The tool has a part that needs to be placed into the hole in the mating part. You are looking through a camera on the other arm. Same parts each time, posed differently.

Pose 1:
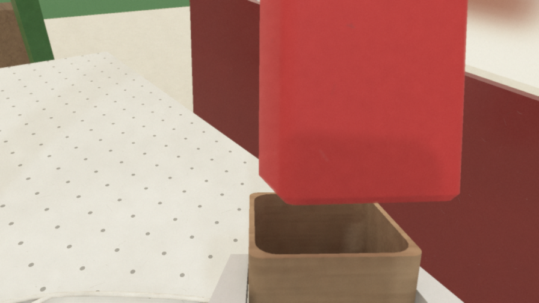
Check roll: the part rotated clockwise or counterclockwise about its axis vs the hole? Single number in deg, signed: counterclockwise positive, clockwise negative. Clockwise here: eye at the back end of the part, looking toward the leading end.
6
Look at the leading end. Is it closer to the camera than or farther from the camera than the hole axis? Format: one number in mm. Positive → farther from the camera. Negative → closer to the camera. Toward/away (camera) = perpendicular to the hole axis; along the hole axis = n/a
-17.0
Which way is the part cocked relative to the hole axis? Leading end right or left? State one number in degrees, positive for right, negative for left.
3
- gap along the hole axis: 14.6 mm

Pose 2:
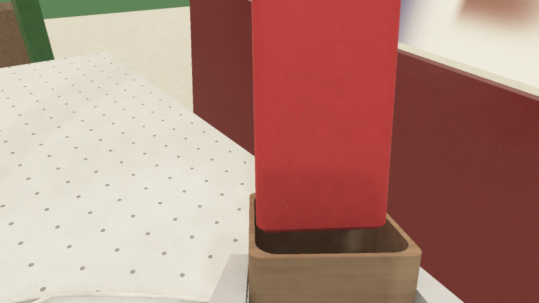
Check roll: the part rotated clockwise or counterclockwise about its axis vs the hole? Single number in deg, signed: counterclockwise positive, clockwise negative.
0
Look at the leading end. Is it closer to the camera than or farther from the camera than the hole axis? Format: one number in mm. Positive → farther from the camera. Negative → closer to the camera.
4.2
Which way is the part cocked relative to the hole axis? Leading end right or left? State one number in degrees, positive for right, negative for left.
2
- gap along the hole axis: 0.9 mm

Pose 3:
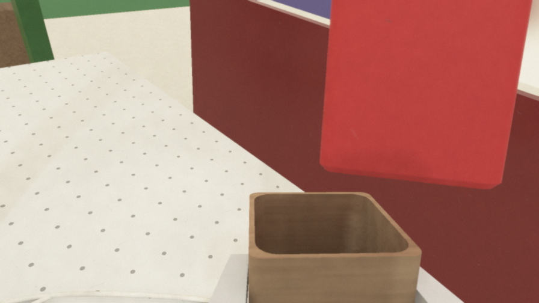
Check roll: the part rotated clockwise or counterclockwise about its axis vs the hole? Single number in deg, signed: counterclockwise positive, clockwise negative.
-21
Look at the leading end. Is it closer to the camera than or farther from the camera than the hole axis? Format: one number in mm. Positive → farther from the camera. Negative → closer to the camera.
-6.7
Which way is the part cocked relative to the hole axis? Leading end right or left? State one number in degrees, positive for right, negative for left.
-1
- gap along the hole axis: 17.6 mm

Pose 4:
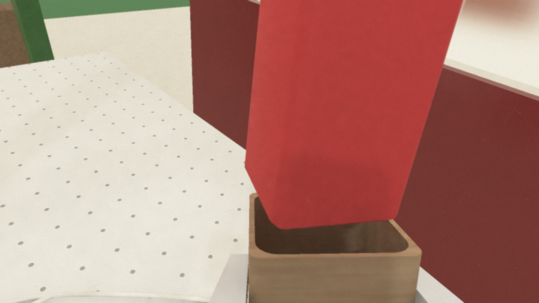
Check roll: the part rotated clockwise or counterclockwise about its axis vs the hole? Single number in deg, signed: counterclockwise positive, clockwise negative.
14
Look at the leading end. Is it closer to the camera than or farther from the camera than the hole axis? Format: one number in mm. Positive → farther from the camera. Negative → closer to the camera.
-0.6
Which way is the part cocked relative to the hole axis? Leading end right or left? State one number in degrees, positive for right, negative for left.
-7
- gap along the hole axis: 7.2 mm

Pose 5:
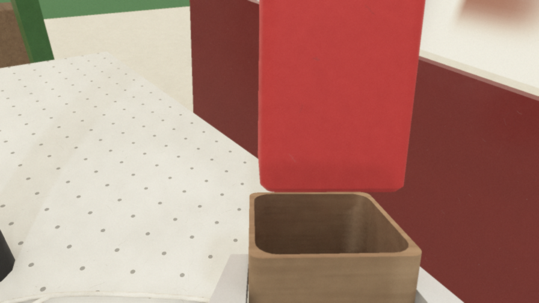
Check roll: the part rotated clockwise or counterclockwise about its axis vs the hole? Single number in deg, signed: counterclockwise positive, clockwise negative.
0
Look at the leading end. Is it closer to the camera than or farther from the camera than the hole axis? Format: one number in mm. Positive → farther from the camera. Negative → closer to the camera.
-0.9
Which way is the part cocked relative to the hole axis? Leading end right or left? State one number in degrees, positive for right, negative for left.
0
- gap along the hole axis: 12.7 mm

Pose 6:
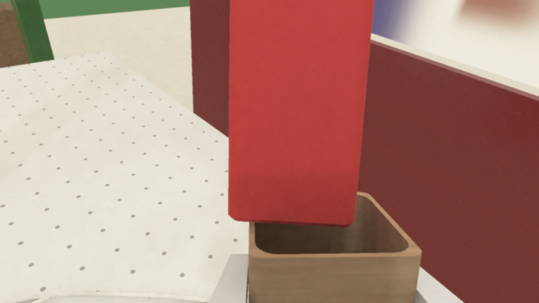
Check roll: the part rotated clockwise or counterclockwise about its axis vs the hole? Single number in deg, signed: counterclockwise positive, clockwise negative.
-7
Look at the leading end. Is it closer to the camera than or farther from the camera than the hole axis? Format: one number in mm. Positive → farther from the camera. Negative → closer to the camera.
5.9
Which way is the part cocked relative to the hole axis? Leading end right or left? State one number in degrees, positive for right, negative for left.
-1
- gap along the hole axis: 0.9 mm

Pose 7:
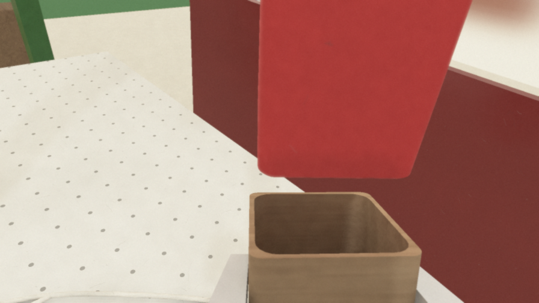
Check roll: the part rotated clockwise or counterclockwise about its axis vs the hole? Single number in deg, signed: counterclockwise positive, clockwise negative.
-1
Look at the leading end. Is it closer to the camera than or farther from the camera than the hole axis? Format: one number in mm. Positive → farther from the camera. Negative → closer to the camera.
-4.7
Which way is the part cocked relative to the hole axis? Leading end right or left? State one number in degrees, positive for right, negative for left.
-5
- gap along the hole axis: 21.8 mm

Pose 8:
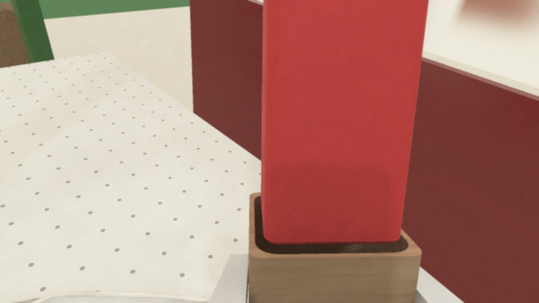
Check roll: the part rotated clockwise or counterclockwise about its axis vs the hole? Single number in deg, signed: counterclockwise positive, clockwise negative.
0
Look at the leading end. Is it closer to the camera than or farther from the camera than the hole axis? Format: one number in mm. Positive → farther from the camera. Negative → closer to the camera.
0.0
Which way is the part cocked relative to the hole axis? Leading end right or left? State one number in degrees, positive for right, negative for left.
0
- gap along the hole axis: 0.4 mm
